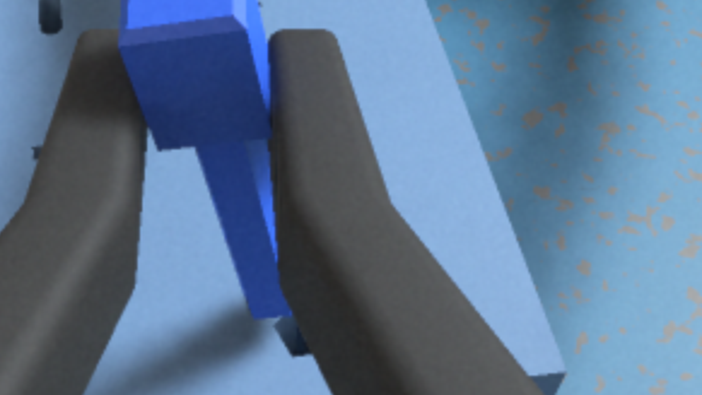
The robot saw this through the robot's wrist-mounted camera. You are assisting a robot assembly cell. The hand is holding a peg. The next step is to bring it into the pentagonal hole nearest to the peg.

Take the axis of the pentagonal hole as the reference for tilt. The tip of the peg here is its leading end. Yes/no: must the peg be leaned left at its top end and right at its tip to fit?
no
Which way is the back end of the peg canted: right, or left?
It's canted left.
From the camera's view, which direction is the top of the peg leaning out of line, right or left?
Left
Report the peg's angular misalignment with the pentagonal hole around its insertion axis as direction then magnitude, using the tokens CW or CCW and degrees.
CW 8
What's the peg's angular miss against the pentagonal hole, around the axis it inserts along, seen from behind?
8 degrees clockwise
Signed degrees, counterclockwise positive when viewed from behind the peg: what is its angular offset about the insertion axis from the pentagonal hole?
-8
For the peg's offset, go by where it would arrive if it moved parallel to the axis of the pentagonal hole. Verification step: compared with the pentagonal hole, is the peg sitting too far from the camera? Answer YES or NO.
YES
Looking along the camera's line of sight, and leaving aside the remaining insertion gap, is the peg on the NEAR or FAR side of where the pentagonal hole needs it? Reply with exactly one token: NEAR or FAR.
FAR
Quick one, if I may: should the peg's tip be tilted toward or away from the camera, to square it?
Toward
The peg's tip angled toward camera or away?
away
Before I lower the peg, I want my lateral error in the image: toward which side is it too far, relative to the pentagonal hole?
The left.
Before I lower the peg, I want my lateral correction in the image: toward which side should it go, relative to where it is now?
The right.
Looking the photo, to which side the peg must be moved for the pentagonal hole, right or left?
Right
